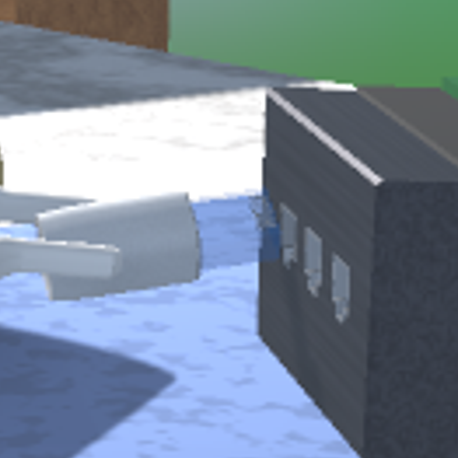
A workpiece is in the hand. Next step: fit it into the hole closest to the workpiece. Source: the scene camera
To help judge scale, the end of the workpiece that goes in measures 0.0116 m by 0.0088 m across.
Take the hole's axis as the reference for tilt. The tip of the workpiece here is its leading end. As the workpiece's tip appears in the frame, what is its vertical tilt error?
Tip tilted up
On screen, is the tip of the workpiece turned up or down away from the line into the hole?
up
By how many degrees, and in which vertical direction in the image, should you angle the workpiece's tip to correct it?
9° down
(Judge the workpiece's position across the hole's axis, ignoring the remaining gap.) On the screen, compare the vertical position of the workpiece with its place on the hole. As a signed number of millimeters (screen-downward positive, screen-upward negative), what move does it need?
+1.6 mm
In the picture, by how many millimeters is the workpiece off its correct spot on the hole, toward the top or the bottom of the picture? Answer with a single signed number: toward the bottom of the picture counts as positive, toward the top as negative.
-1.6 mm
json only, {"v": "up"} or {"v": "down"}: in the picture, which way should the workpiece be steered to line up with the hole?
{"v": "down"}
